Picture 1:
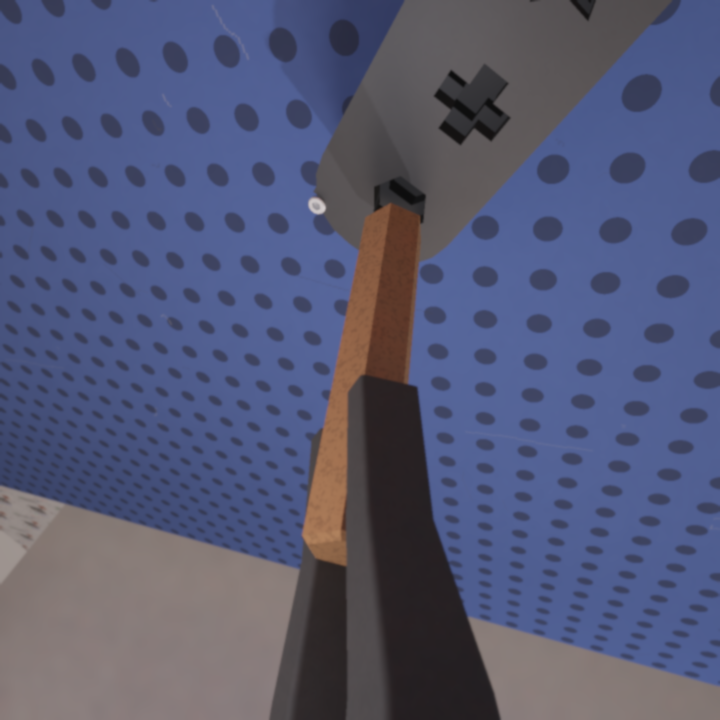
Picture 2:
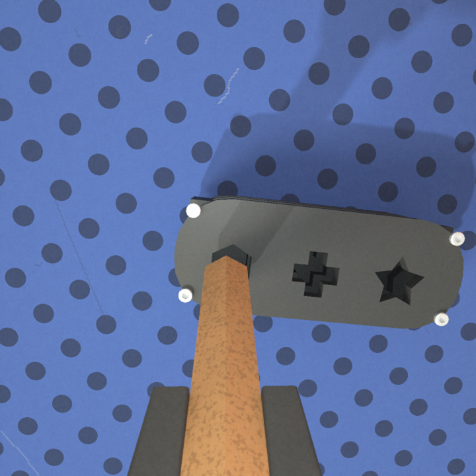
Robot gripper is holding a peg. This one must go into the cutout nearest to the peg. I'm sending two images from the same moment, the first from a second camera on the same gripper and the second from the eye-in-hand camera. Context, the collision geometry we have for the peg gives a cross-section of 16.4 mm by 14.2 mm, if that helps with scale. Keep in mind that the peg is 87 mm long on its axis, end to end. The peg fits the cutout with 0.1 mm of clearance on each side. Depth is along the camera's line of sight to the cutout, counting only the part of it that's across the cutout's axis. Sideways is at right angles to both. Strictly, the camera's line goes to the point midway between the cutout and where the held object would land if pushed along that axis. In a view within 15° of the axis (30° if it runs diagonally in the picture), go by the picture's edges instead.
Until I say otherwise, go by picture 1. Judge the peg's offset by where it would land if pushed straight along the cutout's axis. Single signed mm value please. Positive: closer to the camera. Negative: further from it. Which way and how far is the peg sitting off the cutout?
-1.9
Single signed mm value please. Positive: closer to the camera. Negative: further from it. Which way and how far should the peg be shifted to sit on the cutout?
1.9
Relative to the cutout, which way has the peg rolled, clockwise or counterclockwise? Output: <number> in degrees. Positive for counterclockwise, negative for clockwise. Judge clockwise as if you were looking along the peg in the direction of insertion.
6
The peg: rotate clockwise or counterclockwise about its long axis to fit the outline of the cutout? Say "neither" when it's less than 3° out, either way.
clockwise
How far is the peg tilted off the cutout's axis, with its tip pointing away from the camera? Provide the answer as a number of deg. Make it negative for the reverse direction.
-1
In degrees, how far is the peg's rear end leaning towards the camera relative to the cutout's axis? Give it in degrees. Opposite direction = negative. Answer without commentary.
-1
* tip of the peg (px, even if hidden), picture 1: (393, 226)
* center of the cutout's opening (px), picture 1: (399, 204)
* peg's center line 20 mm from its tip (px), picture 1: (386, 277)
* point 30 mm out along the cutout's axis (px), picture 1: (364, 266)
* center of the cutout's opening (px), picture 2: (230, 266)
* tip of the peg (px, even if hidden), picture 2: (226, 275)
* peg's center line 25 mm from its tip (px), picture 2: (225, 315)
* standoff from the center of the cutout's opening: 7.3 mm
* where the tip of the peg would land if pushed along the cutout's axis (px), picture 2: (225, 270)
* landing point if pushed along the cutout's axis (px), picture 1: (401, 213)
